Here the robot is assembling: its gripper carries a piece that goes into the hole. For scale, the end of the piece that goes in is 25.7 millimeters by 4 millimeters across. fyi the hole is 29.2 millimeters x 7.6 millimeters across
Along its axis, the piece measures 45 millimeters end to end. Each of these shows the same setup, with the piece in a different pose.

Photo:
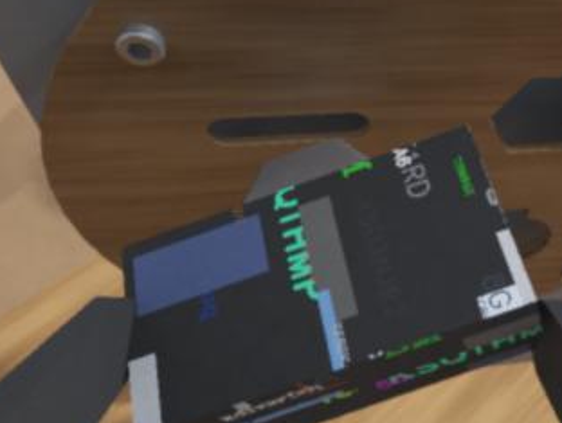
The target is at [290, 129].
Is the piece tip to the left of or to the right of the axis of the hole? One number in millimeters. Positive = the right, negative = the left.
1.5

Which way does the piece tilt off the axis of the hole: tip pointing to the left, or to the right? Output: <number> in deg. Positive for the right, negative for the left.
-7
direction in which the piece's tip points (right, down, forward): [-0.28, -0.83, 0.48]

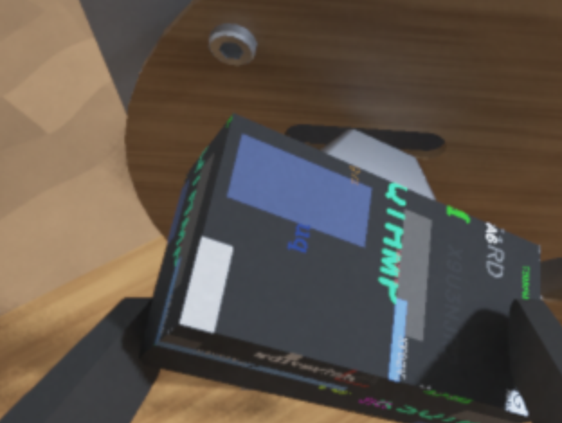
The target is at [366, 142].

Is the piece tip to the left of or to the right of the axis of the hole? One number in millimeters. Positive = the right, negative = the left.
2.8

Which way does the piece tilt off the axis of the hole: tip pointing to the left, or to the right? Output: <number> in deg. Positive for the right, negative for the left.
3
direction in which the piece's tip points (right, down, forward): [0.05, -0.87, 0.48]

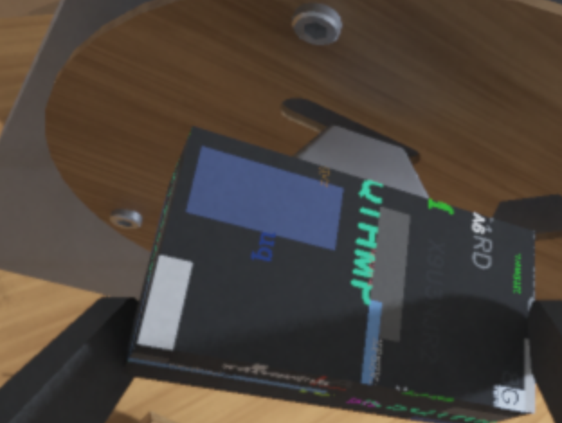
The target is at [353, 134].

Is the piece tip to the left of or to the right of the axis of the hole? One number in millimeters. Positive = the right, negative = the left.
2.3

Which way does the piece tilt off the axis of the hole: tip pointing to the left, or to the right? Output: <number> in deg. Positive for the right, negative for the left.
1
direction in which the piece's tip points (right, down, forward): [0.05, -0.90, 0.43]

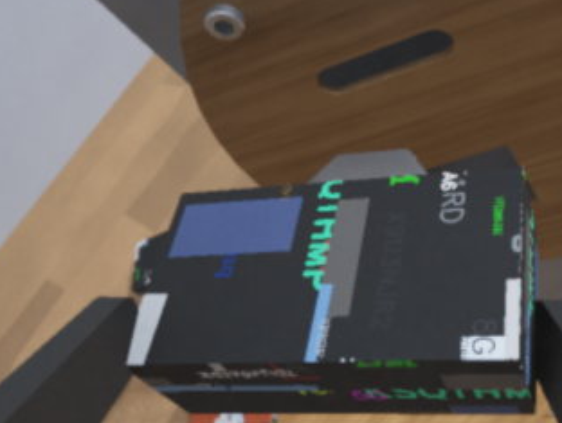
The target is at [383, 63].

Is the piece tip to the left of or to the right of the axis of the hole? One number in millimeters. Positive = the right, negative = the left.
-1.9

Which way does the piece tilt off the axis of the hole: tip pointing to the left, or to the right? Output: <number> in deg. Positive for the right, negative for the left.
7
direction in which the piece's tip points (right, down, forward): [0.08, -0.83, 0.55]

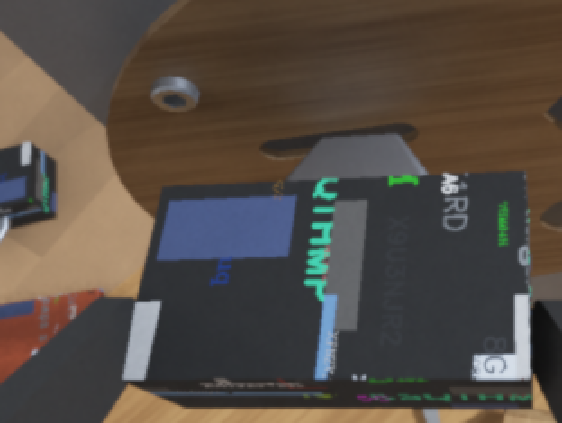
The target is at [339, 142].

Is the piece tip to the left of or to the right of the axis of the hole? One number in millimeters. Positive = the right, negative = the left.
3.8

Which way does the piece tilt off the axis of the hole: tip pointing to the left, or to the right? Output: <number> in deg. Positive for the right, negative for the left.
7
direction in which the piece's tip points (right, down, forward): [0.03, -0.91, 0.42]

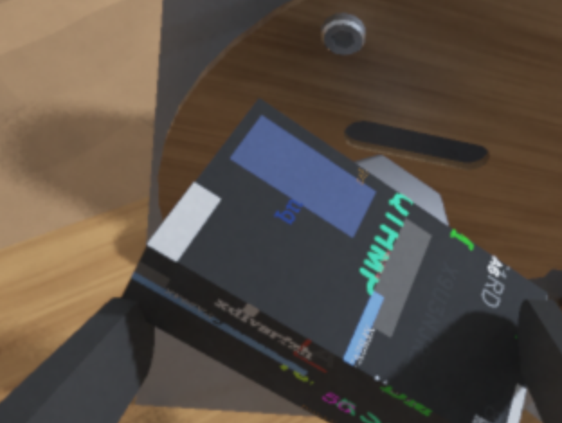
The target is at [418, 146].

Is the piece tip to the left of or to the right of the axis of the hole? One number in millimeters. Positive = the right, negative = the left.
-2.3

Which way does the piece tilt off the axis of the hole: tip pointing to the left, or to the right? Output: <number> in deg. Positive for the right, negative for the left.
20
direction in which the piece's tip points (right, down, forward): [0.27, -0.71, 0.65]

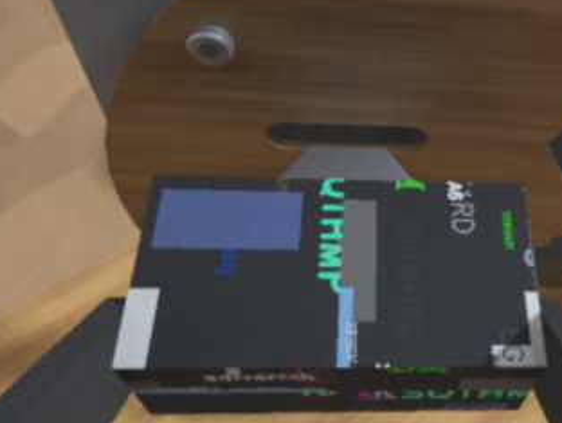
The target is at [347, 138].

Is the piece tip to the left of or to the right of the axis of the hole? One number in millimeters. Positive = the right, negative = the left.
0.0

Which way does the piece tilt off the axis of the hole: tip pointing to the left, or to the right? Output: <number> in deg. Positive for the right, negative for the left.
0
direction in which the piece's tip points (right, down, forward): [-0.05, -0.85, 0.52]

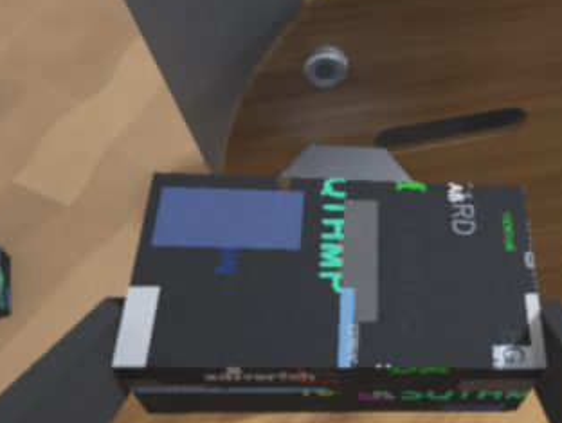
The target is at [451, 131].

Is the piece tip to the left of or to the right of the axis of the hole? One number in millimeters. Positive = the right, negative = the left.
-19.5

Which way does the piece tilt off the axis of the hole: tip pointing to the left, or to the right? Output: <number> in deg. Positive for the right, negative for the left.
10
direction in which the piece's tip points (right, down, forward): [-0.05, -0.85, 0.52]
